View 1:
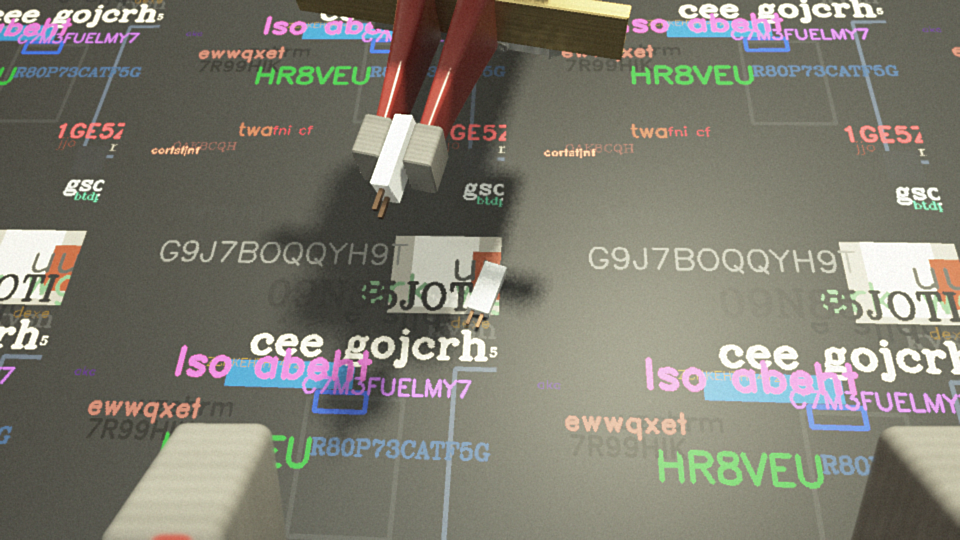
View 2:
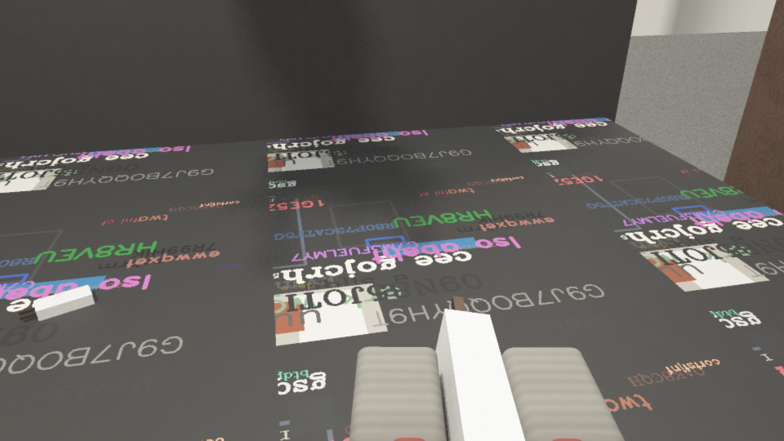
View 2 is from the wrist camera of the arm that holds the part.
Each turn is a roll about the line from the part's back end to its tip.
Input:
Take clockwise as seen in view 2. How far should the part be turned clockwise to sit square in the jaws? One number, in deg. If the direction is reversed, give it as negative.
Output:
-8.5
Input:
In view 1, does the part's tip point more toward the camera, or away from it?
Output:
toward
